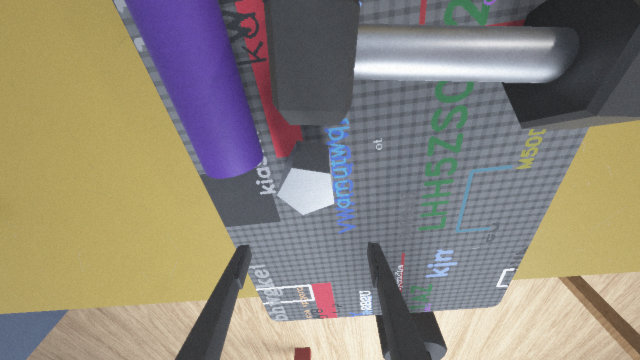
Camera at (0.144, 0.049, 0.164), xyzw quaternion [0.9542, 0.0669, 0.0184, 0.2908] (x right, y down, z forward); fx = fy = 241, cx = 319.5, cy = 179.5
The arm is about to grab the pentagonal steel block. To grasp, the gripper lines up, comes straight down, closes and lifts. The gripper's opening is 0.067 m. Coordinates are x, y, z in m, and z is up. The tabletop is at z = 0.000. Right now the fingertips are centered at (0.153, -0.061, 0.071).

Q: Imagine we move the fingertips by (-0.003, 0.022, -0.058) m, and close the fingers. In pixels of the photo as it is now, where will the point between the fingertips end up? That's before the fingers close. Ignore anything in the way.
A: (311, 163)

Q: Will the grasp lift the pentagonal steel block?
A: Yes.

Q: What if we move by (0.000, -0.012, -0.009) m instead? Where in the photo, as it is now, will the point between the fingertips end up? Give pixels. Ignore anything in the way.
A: (307, 249)

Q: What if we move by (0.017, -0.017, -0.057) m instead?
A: (329, 209)
